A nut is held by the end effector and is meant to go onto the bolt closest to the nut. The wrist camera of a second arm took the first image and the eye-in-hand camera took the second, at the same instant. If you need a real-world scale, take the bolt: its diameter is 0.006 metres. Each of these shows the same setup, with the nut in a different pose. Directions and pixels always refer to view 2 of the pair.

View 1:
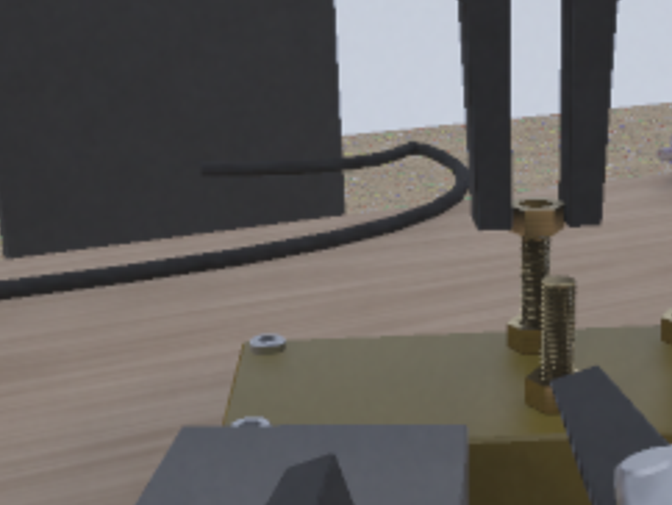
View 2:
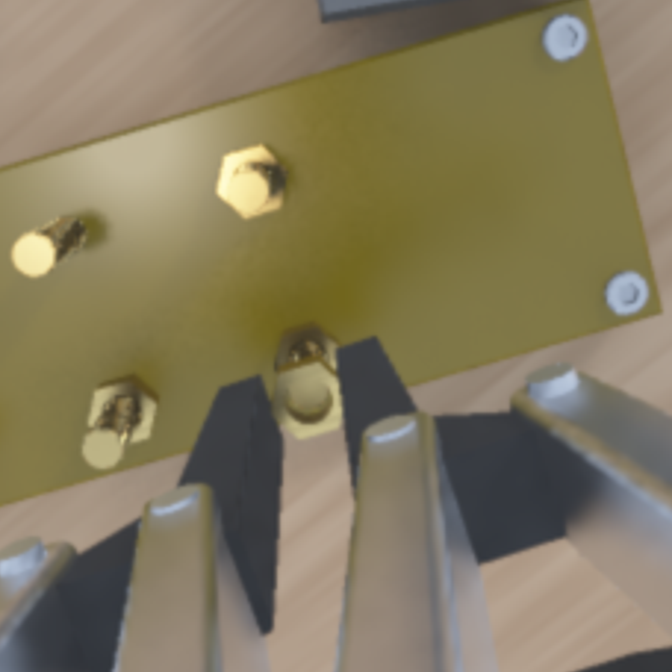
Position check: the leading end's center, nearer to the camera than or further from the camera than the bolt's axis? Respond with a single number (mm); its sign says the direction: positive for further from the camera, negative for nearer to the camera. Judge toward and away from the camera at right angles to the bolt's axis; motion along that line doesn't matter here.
0.0

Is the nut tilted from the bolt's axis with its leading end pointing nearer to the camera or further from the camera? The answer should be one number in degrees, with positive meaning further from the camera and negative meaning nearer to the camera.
0

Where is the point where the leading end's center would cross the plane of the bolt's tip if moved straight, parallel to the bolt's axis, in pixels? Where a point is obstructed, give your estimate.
[308, 389]

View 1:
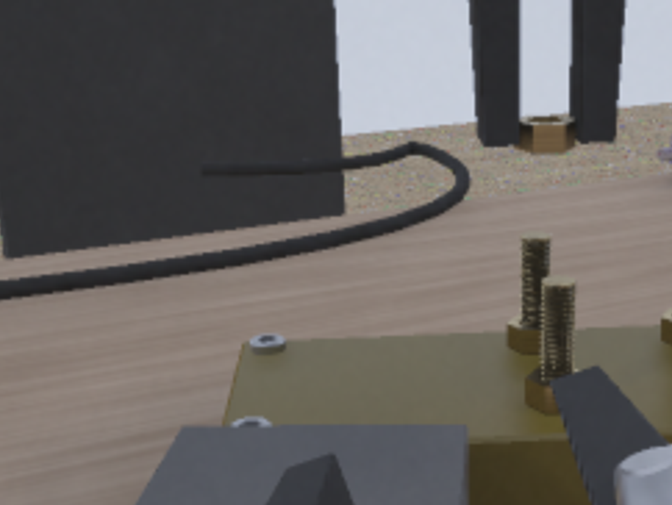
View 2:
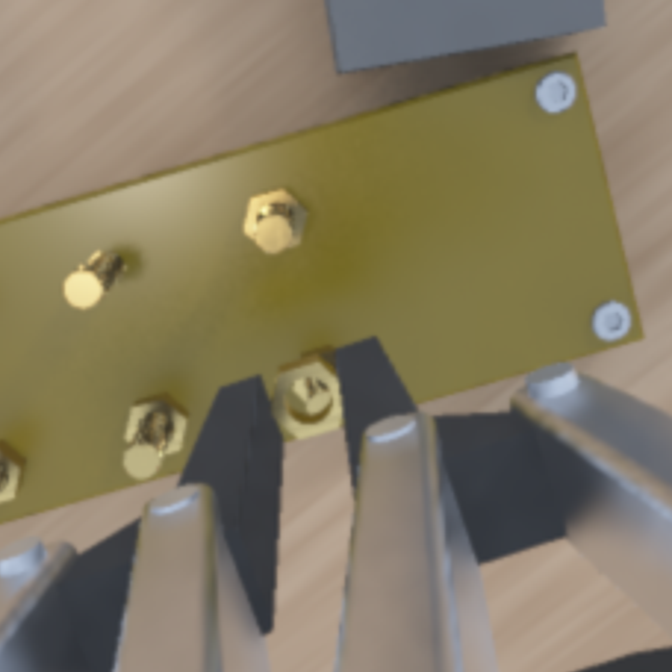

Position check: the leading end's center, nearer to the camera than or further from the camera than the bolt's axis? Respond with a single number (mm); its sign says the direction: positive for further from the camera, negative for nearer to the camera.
-8.0

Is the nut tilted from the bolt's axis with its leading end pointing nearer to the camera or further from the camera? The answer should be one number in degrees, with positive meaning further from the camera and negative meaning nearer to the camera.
0

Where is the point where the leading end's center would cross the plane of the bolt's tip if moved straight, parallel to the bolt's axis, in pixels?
[307, 360]
